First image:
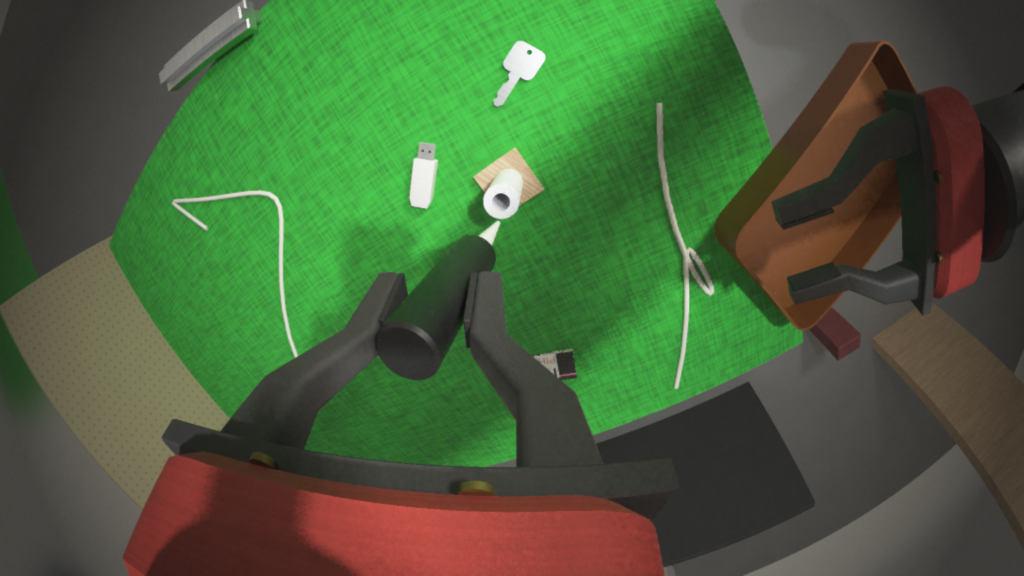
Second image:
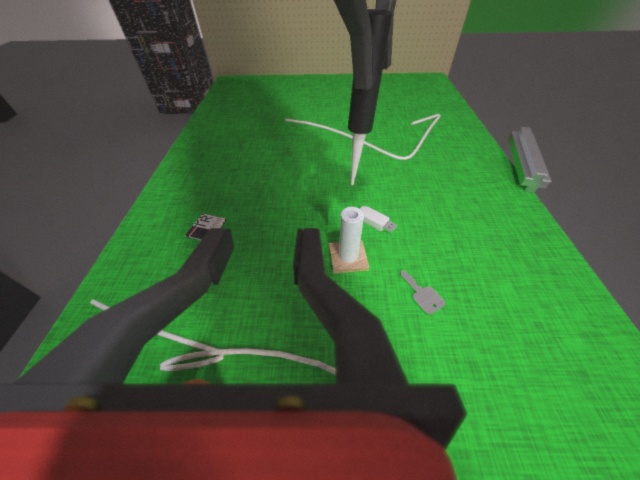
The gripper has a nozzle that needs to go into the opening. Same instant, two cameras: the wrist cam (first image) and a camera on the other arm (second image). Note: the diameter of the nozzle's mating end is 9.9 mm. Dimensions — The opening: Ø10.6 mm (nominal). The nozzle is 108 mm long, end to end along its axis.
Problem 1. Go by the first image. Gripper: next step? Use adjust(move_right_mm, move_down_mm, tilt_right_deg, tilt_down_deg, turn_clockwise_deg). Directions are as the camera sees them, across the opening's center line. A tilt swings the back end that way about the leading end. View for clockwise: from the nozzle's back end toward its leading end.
adjust(-1.6, -2.3, 6, 0, 0)
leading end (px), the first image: [497, 223]
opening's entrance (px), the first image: [501, 202]
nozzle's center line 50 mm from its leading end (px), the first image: [470, 261]
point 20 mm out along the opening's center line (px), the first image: [497, 211]
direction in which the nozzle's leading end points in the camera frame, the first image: [0.17, -0.44, 0.88]
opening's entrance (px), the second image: [352, 214]
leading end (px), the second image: [352, 184]
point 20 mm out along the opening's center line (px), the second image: [354, 197]
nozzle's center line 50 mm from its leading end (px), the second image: [360, 121]
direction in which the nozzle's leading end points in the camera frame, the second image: [-0.04, 0.72, 0.70]
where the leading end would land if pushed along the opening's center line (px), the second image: [349, 214]
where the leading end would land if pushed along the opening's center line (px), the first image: [503, 205]
